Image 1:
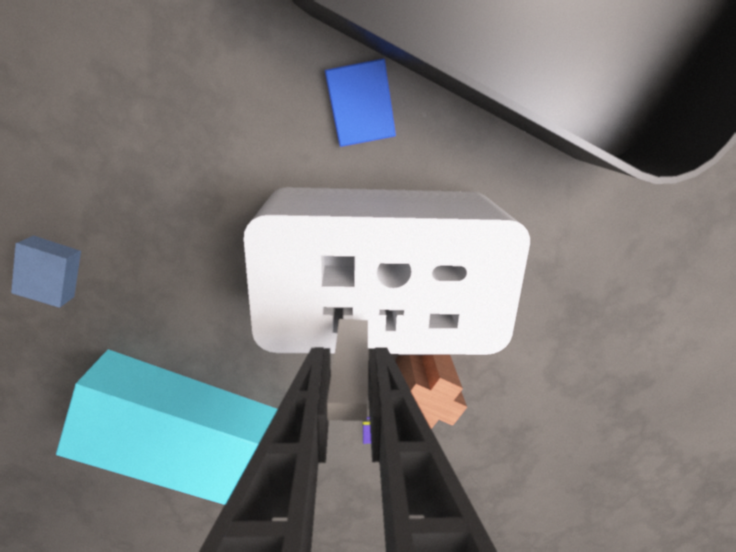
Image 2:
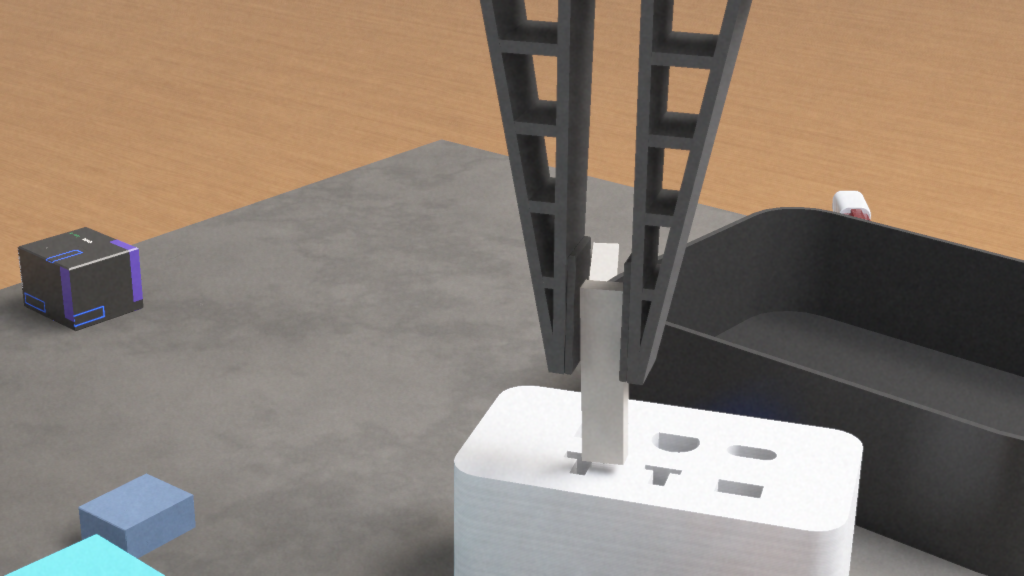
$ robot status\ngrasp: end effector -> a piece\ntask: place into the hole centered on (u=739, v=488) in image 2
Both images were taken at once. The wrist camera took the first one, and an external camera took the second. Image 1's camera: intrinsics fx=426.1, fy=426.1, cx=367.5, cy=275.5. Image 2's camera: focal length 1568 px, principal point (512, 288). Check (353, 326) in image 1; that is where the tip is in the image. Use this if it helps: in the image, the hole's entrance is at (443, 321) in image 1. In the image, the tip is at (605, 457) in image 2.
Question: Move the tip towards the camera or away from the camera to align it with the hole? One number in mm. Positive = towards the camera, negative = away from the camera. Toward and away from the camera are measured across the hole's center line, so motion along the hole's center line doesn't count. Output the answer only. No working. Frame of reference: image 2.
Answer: 6
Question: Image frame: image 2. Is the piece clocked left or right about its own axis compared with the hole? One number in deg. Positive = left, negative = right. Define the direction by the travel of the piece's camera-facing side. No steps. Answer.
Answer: -0.6
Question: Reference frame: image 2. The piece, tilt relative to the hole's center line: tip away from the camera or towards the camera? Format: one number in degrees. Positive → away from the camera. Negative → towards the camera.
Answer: -1.2
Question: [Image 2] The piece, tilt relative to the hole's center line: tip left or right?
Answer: right
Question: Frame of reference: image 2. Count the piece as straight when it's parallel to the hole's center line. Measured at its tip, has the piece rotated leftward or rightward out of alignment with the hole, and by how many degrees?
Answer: Rightward, 2.3°
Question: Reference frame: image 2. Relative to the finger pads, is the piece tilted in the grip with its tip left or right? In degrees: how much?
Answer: 2.5° right
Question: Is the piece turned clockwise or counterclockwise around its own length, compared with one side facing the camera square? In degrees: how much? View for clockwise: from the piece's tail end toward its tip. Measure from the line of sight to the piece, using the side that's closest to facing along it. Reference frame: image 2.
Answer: 13.5° clockwise
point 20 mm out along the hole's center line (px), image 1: (454, 347)
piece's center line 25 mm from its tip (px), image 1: (351, 360)
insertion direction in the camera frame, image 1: [-0.04, -0.40, 0.92]
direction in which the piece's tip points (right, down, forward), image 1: [0.01, -0.38, 0.92]
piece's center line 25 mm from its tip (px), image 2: (604, 377)
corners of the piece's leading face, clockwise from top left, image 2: (587, 450), (628, 455), (623, 465), (581, 460)
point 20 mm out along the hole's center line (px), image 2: (744, 424)
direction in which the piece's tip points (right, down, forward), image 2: [0.03, 0.93, 0.35]
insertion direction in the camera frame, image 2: [-0.01, 0.93, 0.38]
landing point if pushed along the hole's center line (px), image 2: (604, 469)
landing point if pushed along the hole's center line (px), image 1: (353, 322)
